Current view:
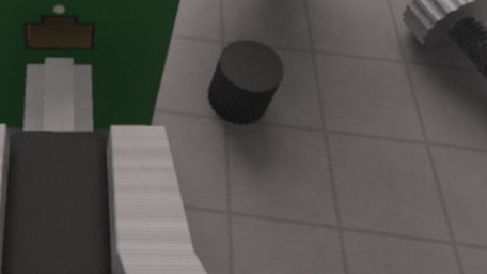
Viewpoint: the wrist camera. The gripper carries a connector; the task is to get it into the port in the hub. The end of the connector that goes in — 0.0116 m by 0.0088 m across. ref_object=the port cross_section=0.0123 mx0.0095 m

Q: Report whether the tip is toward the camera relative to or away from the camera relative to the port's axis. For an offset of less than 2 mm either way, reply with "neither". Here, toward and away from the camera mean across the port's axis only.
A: neither
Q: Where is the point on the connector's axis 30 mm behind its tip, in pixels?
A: (56, 237)
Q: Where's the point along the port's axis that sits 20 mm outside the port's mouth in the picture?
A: (58, 127)
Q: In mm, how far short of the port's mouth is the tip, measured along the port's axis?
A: 9 mm
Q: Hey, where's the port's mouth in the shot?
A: (59, 36)
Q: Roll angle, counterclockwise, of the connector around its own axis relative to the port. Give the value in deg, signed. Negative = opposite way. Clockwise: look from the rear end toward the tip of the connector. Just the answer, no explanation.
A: 0
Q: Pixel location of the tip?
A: (59, 73)
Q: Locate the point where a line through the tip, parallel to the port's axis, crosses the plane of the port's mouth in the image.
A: (59, 33)
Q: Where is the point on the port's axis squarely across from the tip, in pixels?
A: (58, 76)
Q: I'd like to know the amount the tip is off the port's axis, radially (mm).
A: 1 mm
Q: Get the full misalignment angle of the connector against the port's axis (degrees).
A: 0 deg
